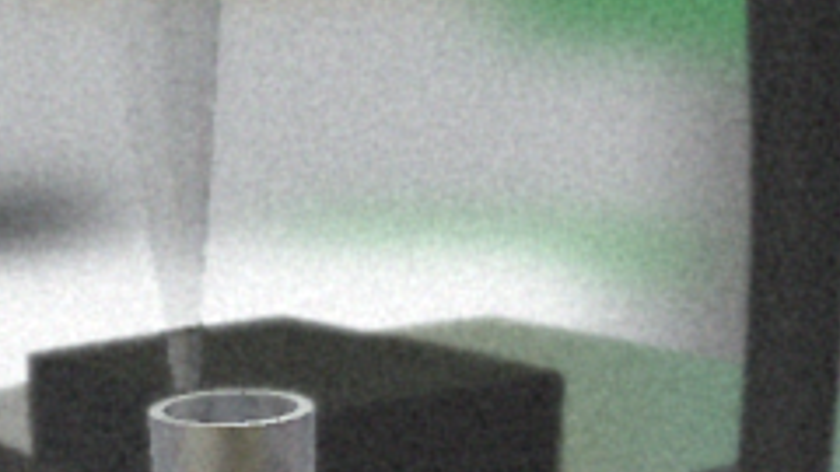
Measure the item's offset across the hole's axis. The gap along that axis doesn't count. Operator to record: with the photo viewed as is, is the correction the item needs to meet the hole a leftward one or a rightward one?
Rightward
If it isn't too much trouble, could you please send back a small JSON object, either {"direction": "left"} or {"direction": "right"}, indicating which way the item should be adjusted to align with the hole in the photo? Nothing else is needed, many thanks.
{"direction": "right"}
